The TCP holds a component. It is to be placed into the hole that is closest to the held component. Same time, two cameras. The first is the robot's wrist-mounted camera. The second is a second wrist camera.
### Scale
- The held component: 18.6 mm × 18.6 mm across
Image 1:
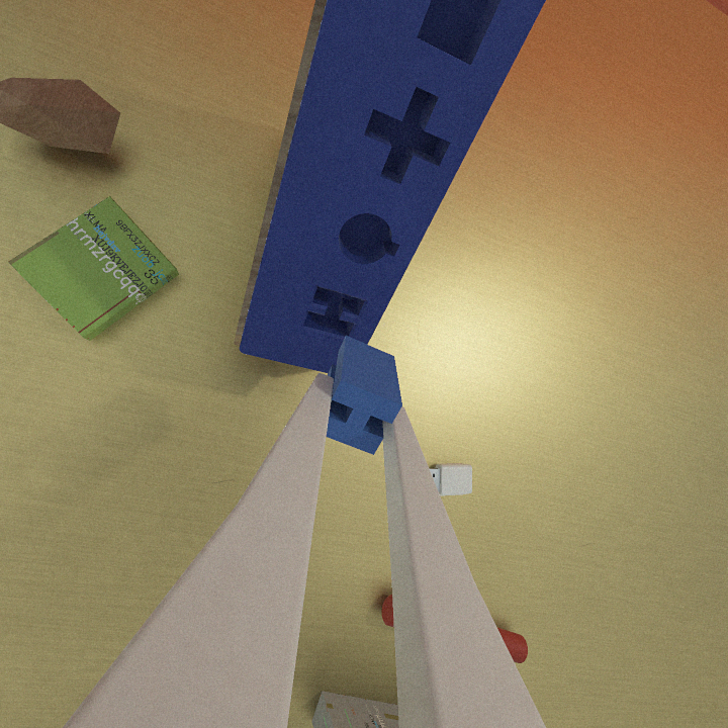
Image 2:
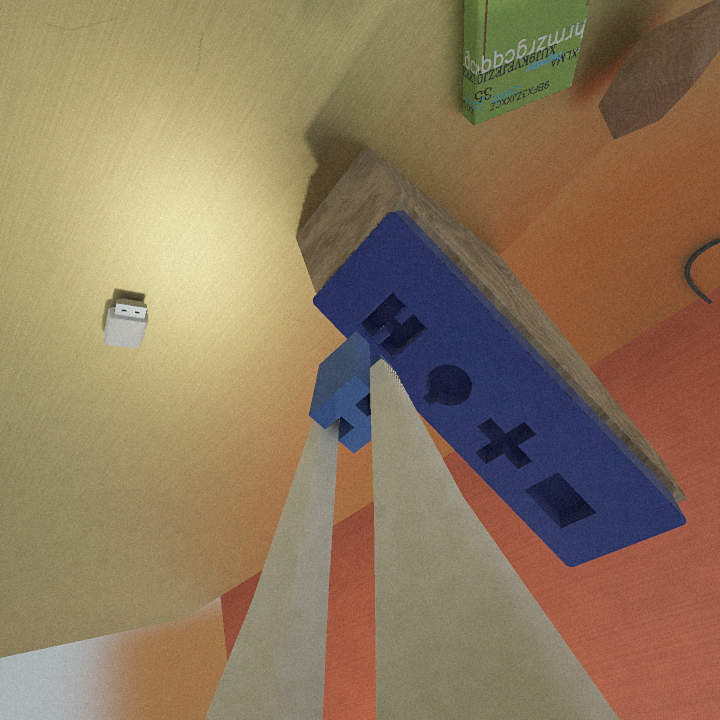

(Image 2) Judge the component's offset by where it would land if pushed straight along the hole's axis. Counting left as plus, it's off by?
6.2 mm
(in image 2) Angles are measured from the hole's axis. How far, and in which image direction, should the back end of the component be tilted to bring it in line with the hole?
18° to the left
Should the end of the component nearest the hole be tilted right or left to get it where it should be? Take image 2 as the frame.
right
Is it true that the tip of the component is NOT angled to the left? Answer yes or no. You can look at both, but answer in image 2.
no
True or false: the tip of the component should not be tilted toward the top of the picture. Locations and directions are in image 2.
True
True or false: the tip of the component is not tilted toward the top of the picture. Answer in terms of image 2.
False
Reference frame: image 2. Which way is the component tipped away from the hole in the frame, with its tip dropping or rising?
rising
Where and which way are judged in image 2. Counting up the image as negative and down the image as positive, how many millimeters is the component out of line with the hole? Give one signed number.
+6.8 mm
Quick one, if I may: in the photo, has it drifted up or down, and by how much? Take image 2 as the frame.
Down, 6.8 mm
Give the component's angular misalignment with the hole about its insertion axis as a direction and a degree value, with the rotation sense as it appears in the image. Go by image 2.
clockwise 3 deg
